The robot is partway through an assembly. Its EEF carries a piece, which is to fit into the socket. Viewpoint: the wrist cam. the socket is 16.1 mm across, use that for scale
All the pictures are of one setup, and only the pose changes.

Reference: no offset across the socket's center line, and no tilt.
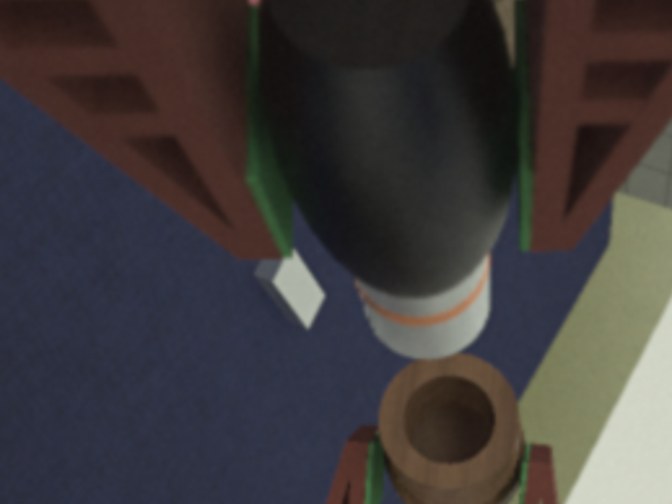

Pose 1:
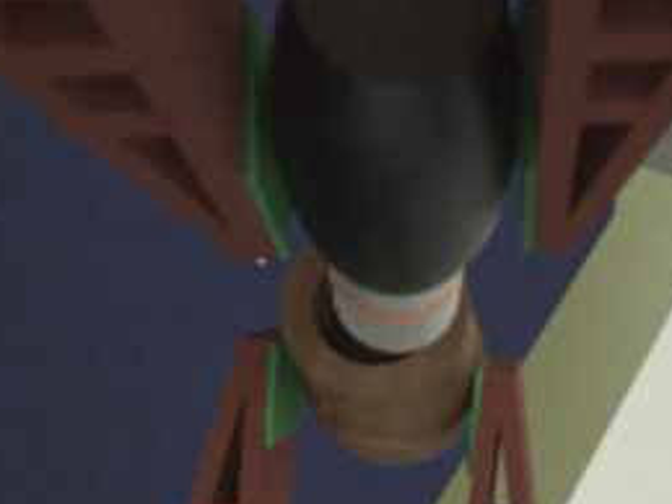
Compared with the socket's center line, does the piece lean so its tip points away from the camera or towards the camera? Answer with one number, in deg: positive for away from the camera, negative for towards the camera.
4

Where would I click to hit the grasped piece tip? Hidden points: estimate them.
x=396, y=294

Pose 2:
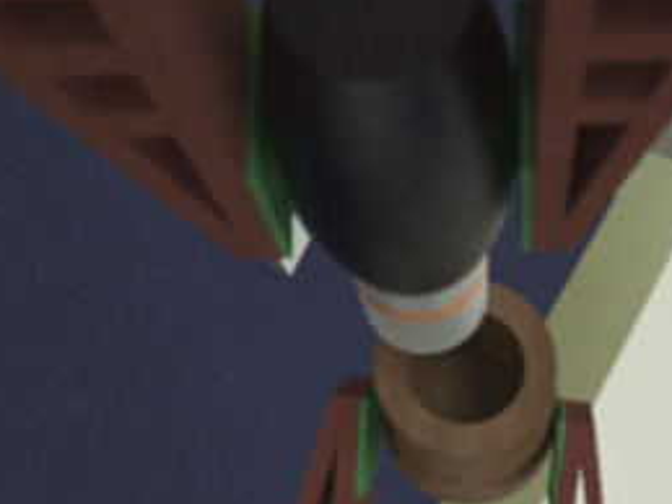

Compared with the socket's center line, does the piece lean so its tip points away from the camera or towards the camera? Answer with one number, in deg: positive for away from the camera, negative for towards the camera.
0

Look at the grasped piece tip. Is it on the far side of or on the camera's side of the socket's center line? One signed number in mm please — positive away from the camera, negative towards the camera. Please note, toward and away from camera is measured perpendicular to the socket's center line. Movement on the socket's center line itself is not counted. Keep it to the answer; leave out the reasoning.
6

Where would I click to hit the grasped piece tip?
x=425, y=295

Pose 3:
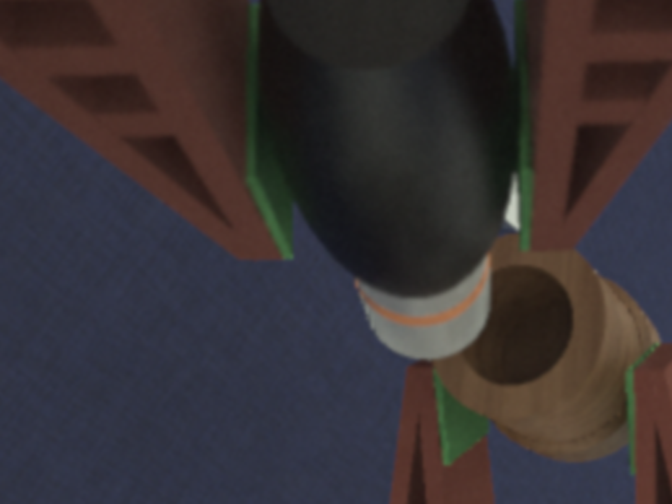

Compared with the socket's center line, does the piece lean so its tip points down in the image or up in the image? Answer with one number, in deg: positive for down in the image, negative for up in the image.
5

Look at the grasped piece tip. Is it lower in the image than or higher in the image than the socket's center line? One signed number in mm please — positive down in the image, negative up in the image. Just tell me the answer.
-1

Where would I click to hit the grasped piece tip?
x=427, y=302

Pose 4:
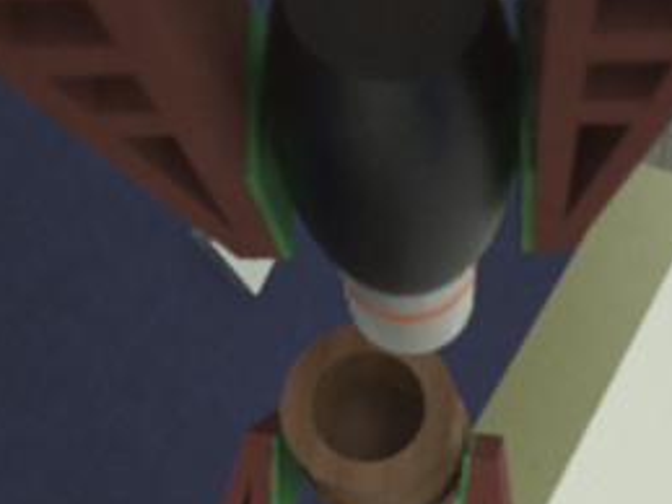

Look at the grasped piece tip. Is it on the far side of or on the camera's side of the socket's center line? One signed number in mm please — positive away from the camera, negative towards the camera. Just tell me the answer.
6

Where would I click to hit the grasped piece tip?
x=410, y=296
